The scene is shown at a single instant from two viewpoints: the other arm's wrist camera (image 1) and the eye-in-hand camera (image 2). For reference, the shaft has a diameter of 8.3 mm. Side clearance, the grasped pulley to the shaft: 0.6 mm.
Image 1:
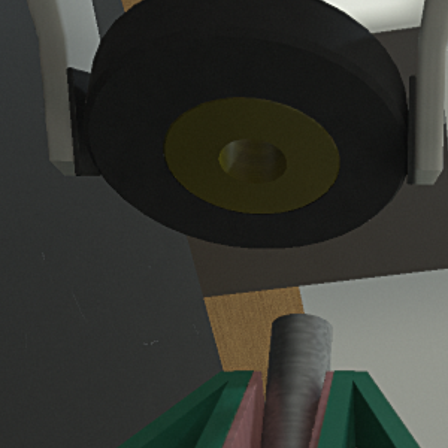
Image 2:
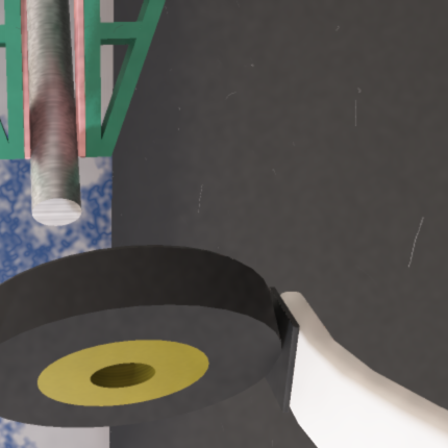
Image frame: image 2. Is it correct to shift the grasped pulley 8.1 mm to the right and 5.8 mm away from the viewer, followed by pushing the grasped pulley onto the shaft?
Not yet. That move goes the wrong way. Swing the grasped pulley's back end 3 deg to the left, pivoting on its leading end. Shift the grasped pulley 8.1 mm to the left and 5.8 mm away from the viewer. Then guide it straight on.
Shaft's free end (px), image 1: [302, 327]
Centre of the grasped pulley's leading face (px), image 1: [253, 162]
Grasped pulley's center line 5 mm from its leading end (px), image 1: [254, 135]
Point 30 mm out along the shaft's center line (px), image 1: [314, 156]
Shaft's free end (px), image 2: [56, 212]
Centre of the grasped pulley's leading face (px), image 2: [115, 320]
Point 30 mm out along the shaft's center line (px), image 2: [64, 377]
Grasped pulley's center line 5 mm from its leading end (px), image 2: [119, 350]
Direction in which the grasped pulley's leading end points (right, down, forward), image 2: [-0.09, -0.90, 0.44]
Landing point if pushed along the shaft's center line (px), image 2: [105, 189]
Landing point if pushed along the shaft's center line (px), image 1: [236, 305]
